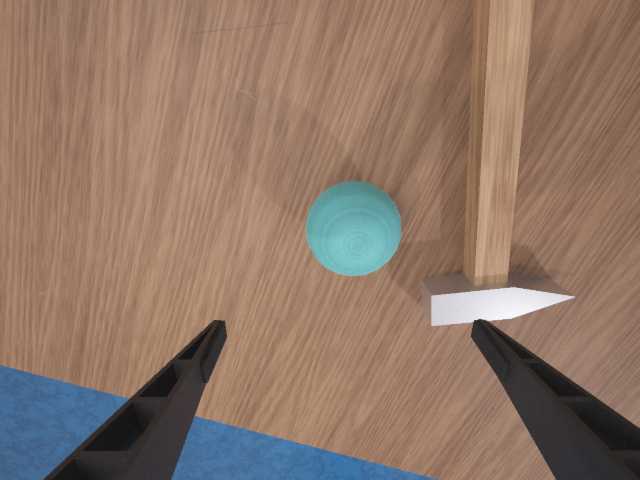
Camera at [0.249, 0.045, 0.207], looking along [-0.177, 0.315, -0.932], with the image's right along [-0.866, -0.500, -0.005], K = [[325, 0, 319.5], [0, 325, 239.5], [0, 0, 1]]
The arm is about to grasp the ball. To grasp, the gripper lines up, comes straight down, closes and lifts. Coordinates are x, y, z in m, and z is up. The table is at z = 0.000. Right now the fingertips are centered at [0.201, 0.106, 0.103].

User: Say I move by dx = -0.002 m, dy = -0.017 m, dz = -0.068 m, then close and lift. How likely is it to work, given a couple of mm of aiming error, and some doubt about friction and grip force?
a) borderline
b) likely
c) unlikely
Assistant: a
